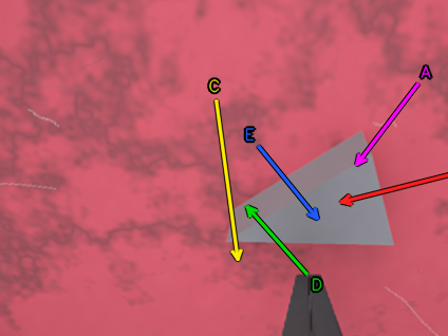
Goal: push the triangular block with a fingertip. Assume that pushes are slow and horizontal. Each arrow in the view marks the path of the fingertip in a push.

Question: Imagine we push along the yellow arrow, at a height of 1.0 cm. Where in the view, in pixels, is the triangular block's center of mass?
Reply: (326, 199)

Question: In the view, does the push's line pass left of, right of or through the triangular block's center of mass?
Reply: Left of it

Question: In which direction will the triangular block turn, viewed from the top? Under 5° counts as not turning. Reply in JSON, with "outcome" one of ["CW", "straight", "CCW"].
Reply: {"outcome": "CCW"}
